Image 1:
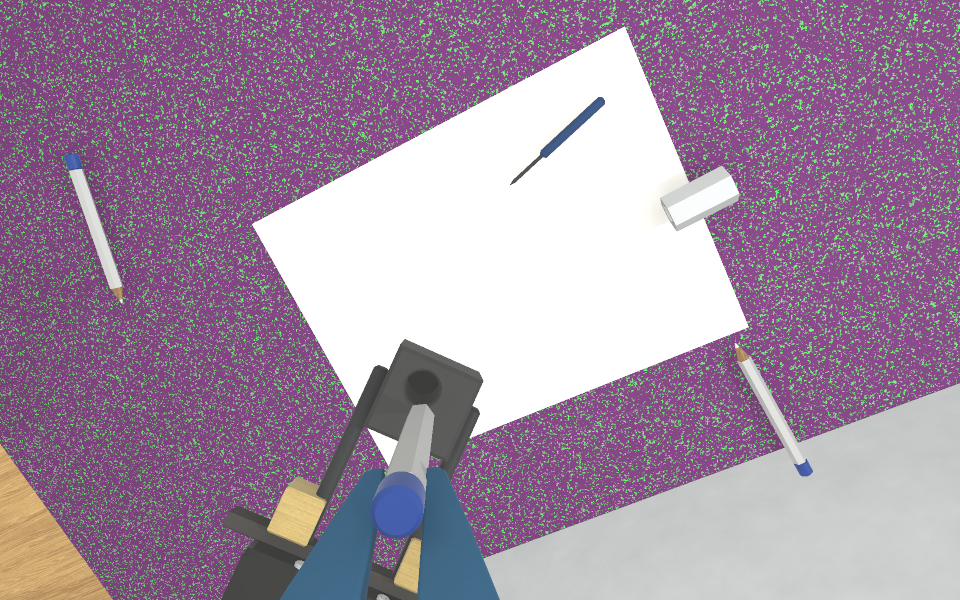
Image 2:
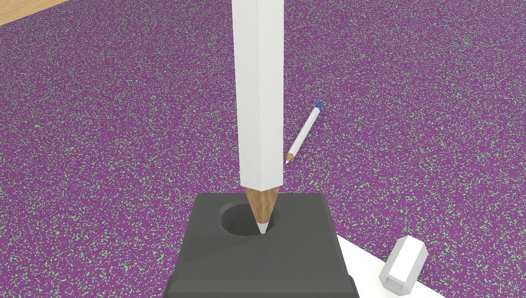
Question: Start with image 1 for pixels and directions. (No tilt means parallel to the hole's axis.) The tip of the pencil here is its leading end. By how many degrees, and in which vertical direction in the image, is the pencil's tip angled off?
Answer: 2° down

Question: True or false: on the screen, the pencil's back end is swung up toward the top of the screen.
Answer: True

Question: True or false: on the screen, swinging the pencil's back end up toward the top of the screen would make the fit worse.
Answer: True

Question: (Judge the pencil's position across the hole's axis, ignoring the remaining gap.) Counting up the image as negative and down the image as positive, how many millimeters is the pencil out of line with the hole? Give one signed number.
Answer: +8.2 mm

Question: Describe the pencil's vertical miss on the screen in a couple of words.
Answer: Too far down

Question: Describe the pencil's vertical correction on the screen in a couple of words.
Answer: Move it up
